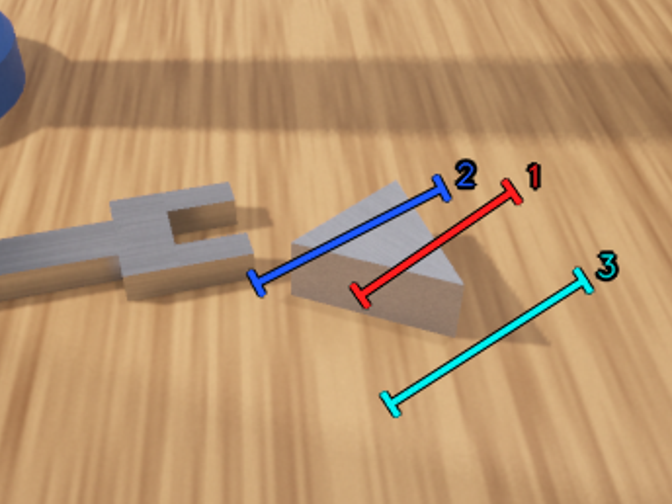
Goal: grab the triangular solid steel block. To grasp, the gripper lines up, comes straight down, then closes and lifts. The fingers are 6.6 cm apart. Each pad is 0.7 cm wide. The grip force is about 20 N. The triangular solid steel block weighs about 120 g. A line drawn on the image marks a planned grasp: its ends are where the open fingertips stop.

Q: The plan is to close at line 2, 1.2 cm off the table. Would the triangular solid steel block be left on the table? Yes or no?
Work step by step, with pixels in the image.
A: Open fingertips: (256, 283) and (441, 188)
Way in: clear.
The fingers overlap it by 0.7 cm from their tips.
Width at the pads: 3.9 cm
Once gripped, the pads press on it head-on.
Weight: about 120 g
Center of mass: (380, 260), 1.2 cm horizontally from the middle of where it's gripped
The pads can hold that.
Answer: No
